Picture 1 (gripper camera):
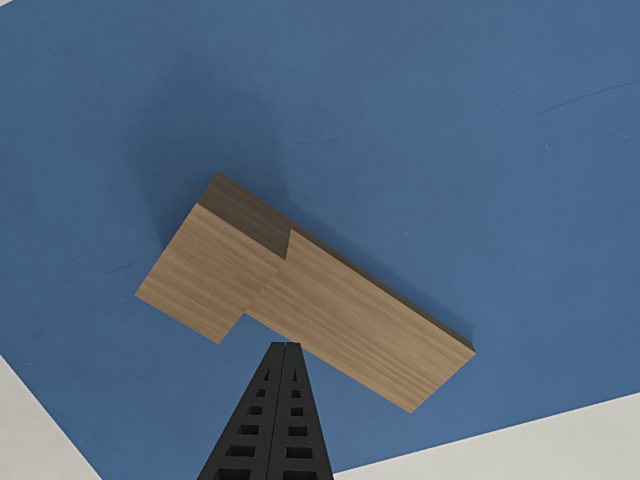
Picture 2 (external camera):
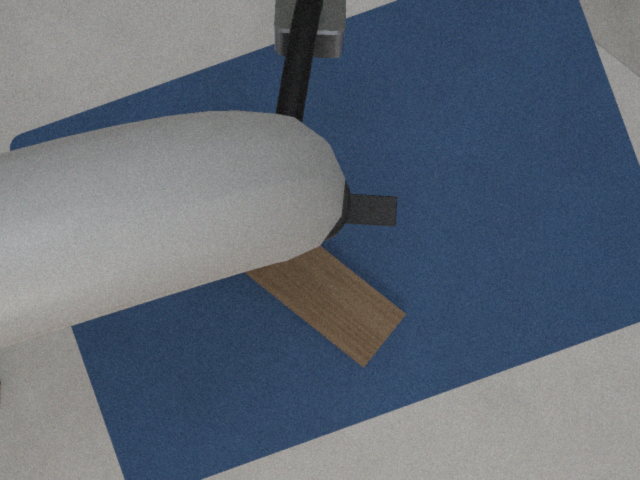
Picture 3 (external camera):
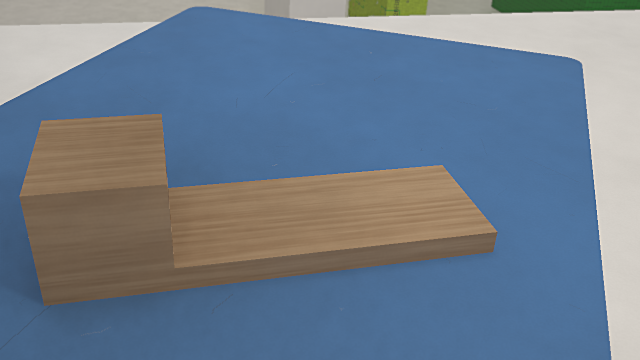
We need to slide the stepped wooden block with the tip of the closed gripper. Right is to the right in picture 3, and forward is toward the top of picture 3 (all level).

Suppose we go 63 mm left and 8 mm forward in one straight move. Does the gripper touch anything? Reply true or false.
false
